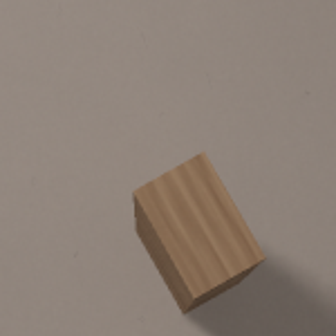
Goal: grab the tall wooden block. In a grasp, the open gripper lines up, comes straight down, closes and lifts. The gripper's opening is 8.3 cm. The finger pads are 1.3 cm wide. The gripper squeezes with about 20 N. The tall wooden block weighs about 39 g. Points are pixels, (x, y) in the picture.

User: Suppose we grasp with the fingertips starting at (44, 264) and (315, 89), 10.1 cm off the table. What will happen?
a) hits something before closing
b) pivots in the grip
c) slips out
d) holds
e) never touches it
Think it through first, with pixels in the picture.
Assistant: Way in: clear.
Between the pads: nothing. They close 0.6 cm short of it.
Answer: e
